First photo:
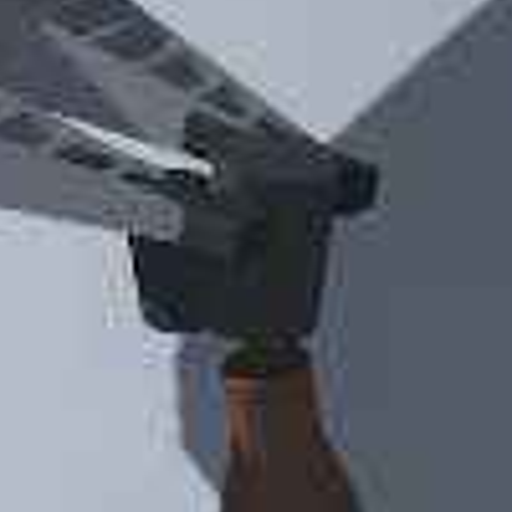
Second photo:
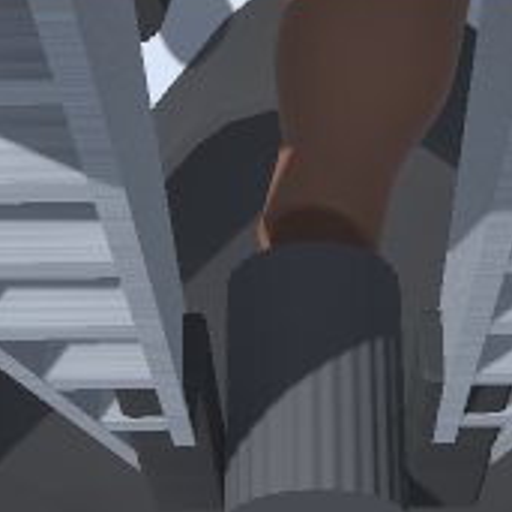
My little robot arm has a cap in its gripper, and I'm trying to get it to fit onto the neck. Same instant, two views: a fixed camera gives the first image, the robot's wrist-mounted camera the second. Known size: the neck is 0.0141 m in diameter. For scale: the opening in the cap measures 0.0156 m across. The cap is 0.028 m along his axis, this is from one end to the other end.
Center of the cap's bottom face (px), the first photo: x=255, y=317
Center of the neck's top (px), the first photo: x=266, y=362
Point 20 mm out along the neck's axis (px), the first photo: x=249, y=251
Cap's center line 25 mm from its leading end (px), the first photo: x=275, y=171
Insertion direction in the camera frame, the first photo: [0.04, 0.87, 0.50]
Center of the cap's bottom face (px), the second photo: x=313, y=288
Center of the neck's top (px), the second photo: x=317, y=245
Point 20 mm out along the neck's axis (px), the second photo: x=281, y=387
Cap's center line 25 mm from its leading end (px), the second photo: x=316, y=498
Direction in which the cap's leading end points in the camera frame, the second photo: [-0.02, -0.95, 0.33]
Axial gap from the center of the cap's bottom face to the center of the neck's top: 7.3 mm
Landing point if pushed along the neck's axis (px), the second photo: x=326, y=237
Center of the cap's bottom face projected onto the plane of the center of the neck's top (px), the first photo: x=262, y=357
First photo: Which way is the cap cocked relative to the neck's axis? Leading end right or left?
Left
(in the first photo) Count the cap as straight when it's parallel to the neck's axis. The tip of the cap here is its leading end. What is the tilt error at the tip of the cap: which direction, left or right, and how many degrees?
Left, 15°
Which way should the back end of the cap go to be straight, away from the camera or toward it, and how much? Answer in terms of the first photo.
Toward the camera, 3 degrees.
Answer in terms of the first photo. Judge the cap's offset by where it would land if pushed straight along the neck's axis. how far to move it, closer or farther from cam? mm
closer, 1.7 mm
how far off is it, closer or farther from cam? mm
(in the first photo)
farther, 1.7 mm
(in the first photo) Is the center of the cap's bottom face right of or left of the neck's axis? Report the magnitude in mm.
Left, 0.5 mm
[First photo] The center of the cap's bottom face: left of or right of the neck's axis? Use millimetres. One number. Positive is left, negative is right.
0.5
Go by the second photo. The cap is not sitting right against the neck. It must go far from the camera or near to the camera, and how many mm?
Far from the camera, by 1.6 mm.
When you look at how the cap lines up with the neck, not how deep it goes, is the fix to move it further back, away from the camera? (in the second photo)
Yes
